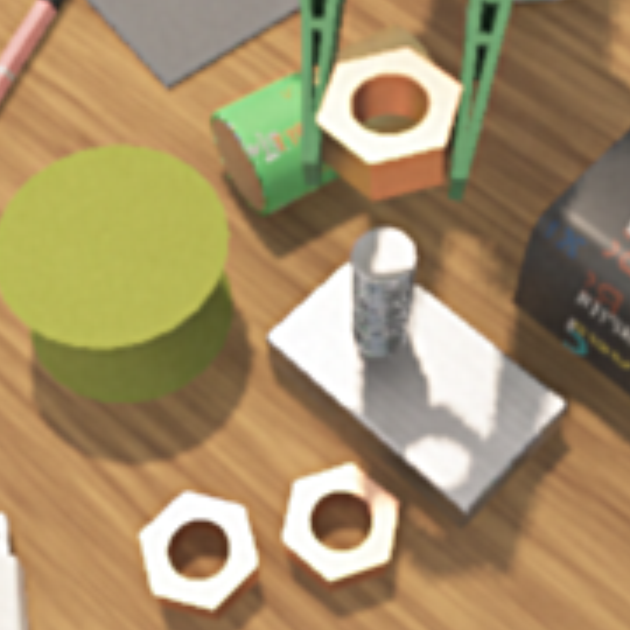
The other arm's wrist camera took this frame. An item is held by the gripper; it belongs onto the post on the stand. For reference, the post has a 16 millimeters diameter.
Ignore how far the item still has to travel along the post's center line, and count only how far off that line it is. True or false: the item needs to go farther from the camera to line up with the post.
False
